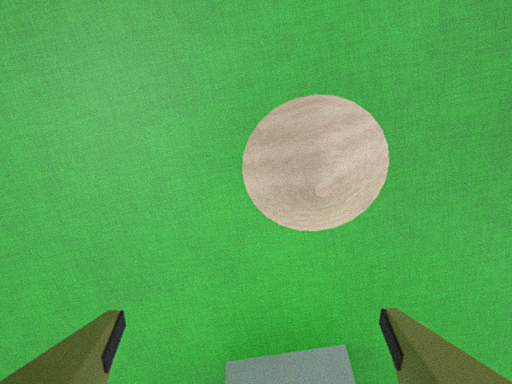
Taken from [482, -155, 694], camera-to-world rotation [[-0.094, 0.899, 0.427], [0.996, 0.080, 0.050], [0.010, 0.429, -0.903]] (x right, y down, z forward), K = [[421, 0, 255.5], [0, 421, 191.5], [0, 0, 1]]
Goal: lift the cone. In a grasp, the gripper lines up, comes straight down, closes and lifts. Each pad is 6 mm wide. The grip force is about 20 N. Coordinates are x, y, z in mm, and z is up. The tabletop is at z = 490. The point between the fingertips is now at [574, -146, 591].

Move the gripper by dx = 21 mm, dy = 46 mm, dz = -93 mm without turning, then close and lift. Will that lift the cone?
No.

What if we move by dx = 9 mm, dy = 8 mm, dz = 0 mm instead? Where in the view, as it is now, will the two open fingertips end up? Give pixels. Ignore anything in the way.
[151, 340] and [397, 338]
